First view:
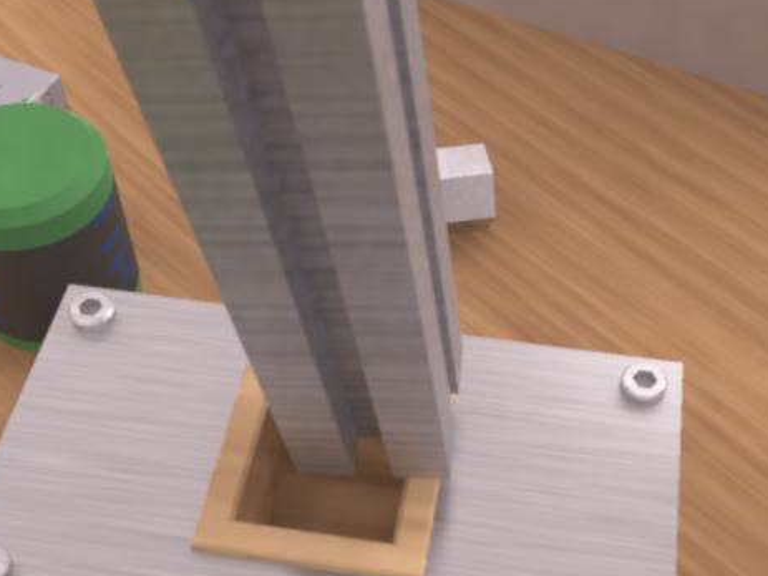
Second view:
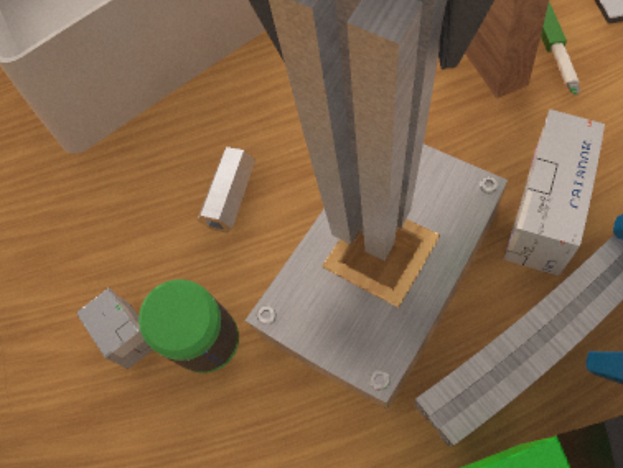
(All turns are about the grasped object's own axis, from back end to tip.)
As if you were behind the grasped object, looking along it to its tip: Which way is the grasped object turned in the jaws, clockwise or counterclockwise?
clockwise
